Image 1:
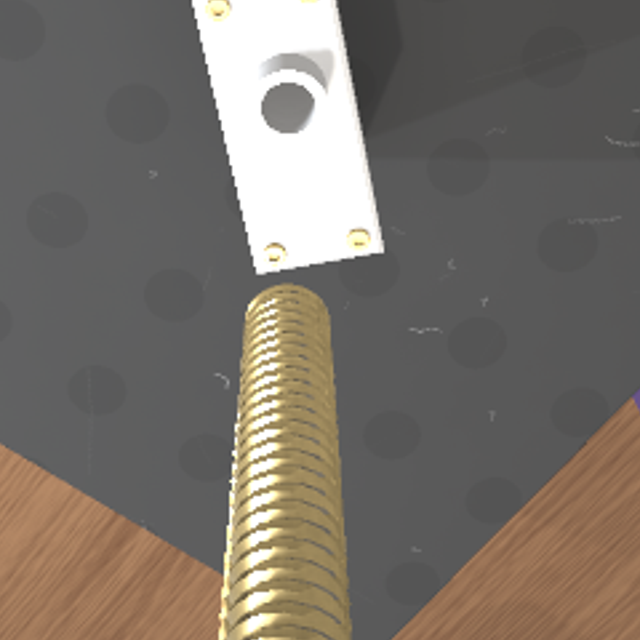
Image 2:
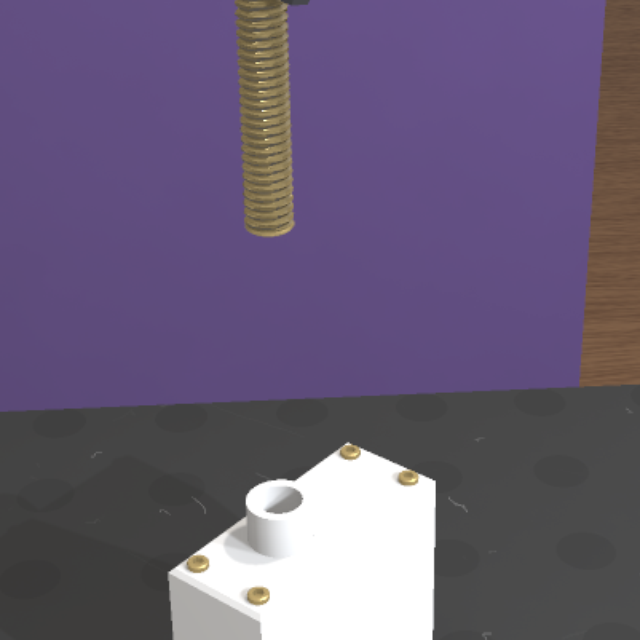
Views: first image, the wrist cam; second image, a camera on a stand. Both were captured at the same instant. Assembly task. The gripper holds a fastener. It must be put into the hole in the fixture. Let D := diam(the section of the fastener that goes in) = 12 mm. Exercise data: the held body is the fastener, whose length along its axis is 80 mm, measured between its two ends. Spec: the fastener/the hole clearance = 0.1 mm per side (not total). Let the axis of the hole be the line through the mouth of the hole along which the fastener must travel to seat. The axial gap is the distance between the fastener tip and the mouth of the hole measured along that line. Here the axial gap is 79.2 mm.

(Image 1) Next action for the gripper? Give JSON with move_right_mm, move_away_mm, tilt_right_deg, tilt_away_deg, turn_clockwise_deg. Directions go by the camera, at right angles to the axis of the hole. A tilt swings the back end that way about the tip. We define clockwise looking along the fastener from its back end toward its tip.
{"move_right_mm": 0.0, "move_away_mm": 0.0, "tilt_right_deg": 0, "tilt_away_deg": 0, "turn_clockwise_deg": 0}
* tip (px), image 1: [287, 319]
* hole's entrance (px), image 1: [288, 108]
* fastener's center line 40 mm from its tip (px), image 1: [285, 556]
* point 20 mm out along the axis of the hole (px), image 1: [288, 145]
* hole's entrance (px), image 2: [279, 499]
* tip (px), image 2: [269, 226]
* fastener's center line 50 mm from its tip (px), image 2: [261, 24]
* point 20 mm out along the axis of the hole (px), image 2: [277, 435]
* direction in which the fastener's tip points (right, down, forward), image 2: [0.00, 0.89, 0.46]
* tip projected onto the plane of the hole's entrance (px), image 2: [279, 499]
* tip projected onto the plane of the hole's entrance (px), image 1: [288, 108]
